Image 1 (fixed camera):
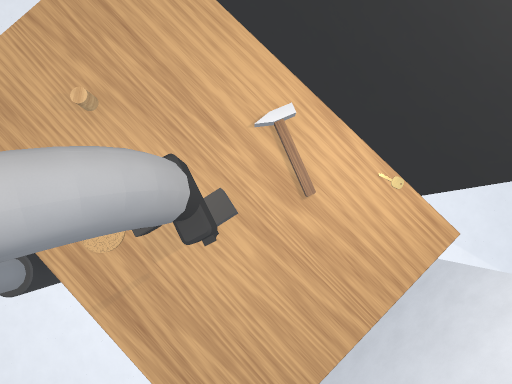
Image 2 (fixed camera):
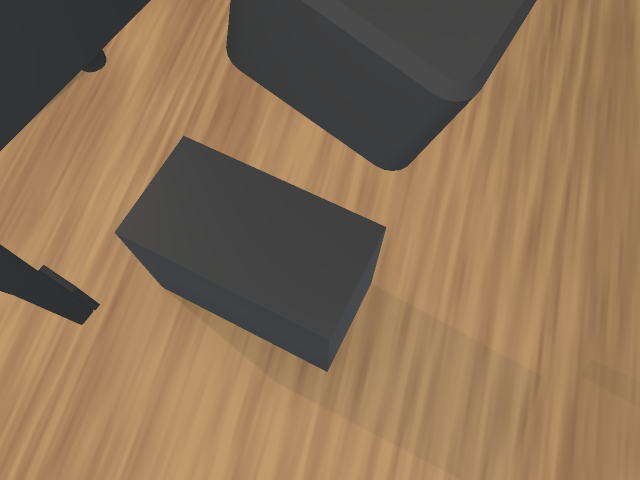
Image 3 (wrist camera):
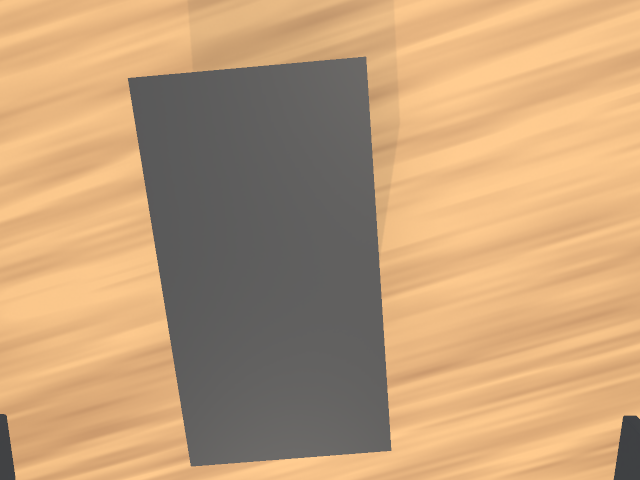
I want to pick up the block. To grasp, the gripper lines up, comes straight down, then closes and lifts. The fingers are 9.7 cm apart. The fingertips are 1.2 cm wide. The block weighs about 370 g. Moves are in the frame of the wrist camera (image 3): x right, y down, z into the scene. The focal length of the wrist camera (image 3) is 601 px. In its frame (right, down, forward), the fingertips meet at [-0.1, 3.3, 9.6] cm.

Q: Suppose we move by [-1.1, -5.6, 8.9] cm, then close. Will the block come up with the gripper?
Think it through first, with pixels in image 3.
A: Open fingertips: [123, 166] and [438, 167]
Their height above the table: 3.1 cm
Way in: clear.
The fingers overlap it by 4.4 cm from their tips.
Width at the pads: 5.4 cm
Once gripped, the pads press on it head-on.
Weight: about 370 g
Center of mass: [279, 241], 2.2 cm horizontally from the middle of where it's gripped
The pads can hold that.
Answer: Yes

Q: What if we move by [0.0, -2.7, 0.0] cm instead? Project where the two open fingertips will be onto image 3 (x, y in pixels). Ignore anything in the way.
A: [12, 277] and [616, 279]

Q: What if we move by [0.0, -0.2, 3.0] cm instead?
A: [85, 388] and [546, 389]

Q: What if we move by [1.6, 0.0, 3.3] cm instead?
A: [166, 394] and [618, 395]
